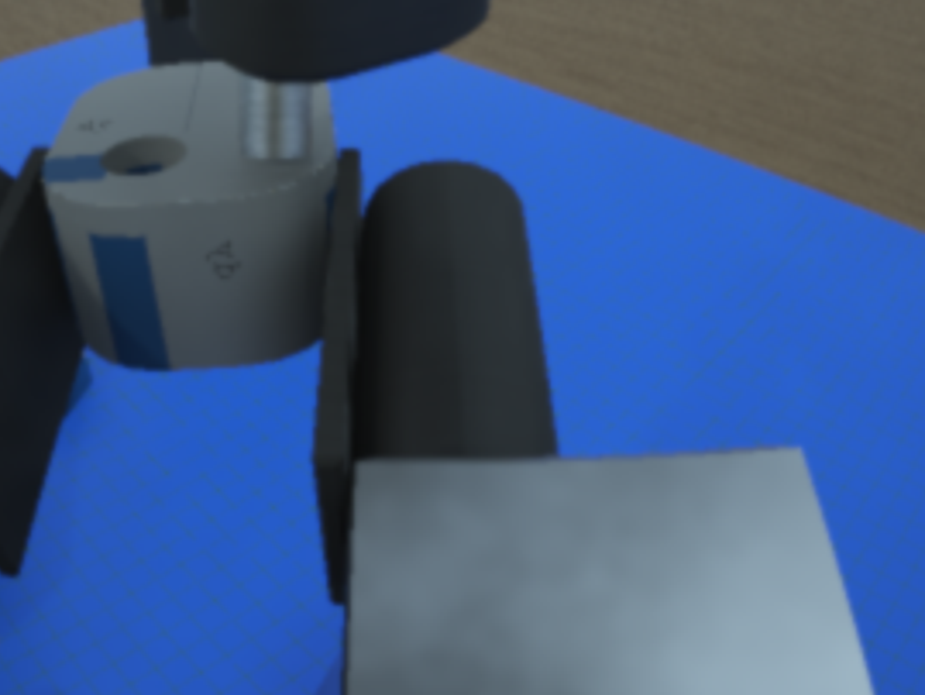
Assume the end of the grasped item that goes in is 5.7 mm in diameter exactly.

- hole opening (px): (143, 155)
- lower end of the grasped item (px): (276, 151)
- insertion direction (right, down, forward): [0.01, 0.88, 0.47]
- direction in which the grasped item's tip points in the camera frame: [-0.02, 0.98, 0.20]
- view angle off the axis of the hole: 65°
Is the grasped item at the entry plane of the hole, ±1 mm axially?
yes
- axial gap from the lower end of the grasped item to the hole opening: 1.0 mm
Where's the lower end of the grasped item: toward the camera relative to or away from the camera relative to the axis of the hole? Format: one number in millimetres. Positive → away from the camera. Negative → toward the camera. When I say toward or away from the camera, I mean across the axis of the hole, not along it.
-4.3
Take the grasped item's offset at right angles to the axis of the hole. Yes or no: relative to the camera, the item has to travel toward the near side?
No
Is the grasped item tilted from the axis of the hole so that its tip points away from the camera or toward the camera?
toward
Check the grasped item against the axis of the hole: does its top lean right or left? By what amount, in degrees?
6° right
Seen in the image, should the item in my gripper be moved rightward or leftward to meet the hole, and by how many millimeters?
Leftward, 10.7 mm
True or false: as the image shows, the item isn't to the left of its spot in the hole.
True
